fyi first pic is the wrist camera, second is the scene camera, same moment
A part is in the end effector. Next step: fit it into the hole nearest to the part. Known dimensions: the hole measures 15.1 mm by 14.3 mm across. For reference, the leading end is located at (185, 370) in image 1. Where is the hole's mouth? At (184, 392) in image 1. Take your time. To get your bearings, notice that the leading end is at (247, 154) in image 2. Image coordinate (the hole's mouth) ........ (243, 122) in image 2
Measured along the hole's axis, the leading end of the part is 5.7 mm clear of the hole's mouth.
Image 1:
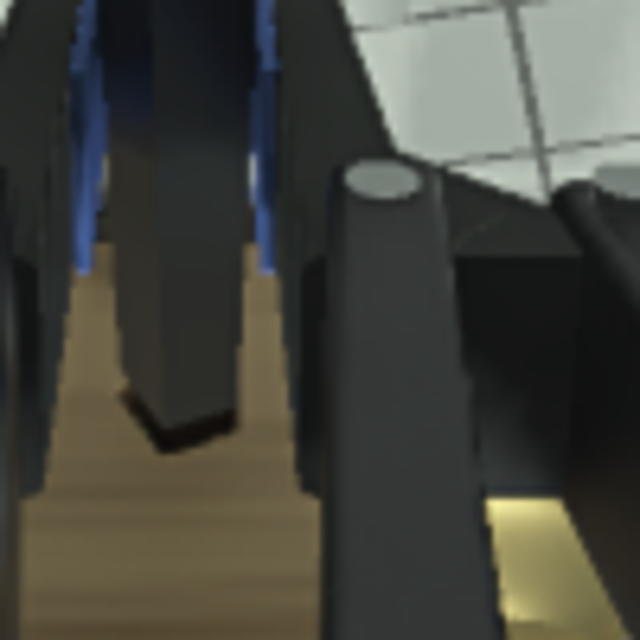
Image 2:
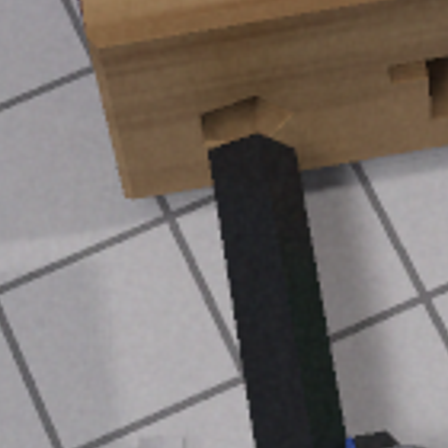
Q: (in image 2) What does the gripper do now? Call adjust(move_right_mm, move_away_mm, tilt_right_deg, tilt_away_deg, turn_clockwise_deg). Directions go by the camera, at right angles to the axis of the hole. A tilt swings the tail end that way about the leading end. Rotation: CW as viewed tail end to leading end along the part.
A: adjust(0.1, 0.0, 0, 0, 0)

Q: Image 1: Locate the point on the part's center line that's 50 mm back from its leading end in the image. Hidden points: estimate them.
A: (183, 128)

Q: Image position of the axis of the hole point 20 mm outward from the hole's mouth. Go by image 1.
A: (183, 312)

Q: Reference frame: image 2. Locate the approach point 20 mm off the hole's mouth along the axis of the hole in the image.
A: (262, 235)

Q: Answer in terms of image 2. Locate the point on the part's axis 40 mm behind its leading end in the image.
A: (287, 389)

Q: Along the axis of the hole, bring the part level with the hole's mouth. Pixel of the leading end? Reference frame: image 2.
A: (242, 123)

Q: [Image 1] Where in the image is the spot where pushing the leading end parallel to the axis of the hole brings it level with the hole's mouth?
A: (185, 392)

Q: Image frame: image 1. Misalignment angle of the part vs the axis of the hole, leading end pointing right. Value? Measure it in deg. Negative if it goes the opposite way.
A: 0
